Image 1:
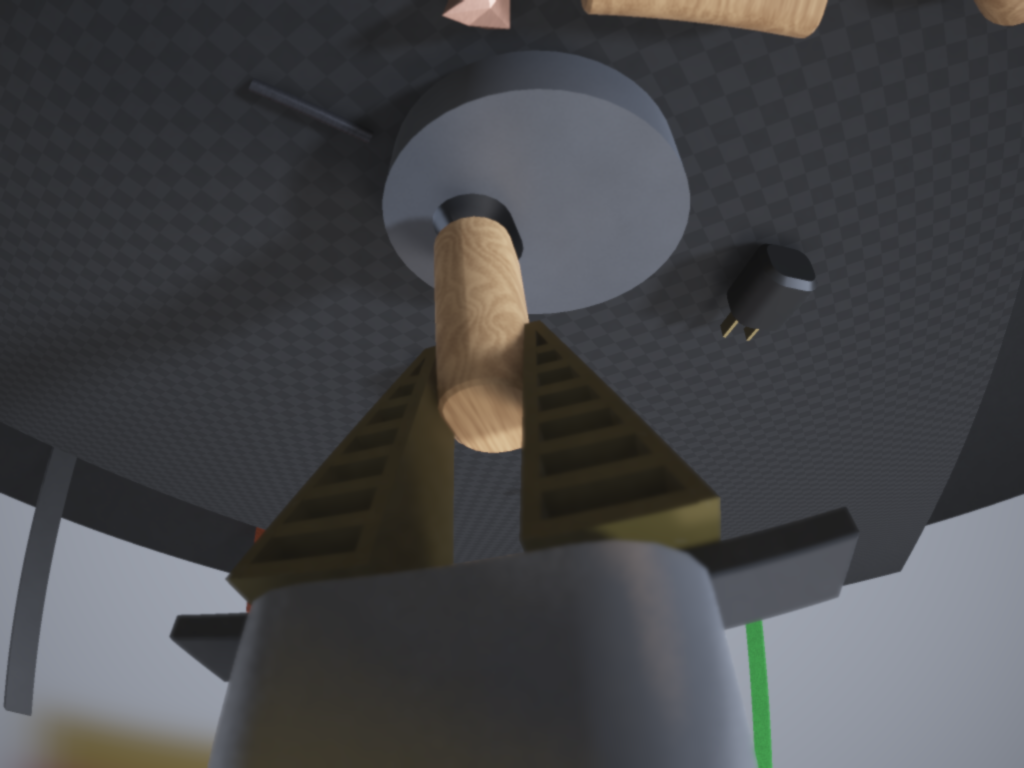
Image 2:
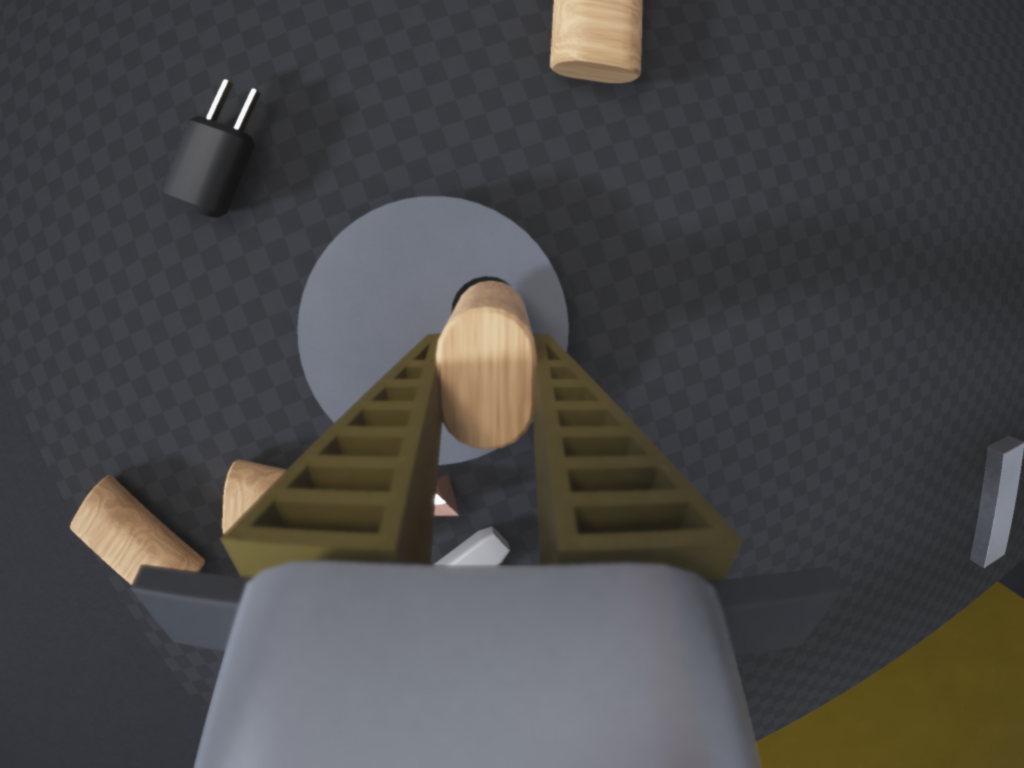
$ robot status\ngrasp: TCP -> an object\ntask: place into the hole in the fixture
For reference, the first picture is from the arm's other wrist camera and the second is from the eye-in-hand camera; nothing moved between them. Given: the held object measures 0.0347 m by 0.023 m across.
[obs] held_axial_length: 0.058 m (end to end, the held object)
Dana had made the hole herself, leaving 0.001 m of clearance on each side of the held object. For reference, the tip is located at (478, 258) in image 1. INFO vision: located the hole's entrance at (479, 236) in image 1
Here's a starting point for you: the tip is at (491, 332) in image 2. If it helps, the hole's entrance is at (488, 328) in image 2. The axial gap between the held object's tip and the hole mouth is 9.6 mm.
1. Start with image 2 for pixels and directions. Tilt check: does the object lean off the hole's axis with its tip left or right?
right
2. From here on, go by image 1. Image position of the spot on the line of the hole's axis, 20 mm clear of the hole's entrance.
(476, 283)
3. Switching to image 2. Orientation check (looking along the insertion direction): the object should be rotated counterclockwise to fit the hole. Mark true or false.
True
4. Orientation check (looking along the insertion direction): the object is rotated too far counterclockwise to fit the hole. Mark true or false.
False
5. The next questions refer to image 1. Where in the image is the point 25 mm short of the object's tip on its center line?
(483, 318)
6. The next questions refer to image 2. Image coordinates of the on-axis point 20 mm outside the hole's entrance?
(494, 337)
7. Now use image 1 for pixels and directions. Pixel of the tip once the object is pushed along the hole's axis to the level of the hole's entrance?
(479, 236)
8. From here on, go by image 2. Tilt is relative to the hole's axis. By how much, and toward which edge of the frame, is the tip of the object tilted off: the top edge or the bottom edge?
3° toward the top edge
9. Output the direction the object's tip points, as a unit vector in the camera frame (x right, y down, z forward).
[-0.02, -0.28, 0.96]
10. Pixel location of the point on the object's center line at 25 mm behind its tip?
(489, 349)
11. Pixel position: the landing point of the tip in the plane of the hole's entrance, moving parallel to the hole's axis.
(488, 329)
